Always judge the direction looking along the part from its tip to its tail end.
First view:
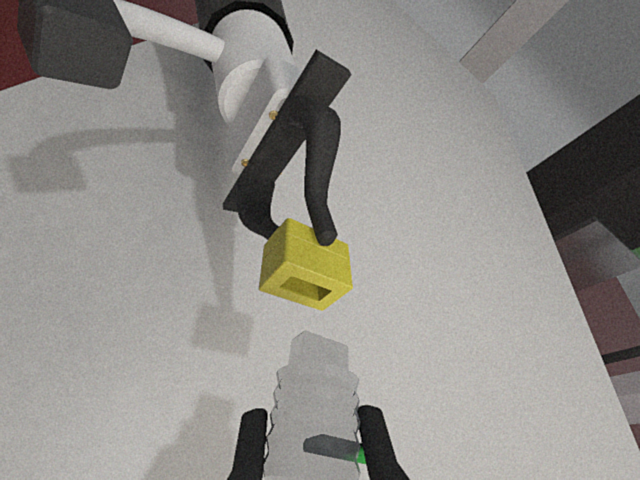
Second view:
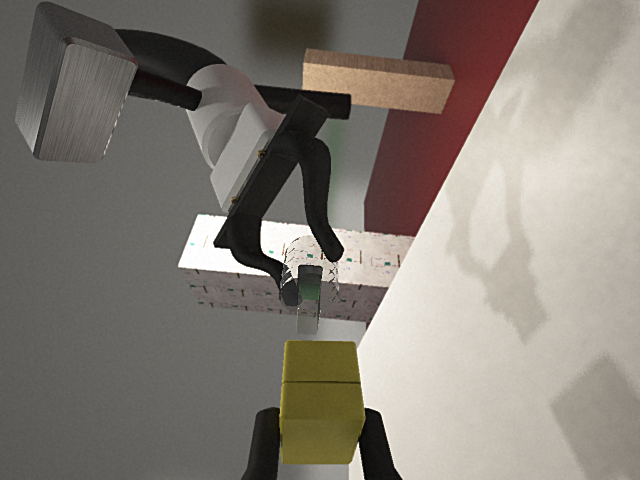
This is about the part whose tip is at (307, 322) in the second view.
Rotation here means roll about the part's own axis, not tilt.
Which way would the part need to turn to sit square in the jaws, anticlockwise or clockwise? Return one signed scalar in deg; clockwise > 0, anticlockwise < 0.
28.6
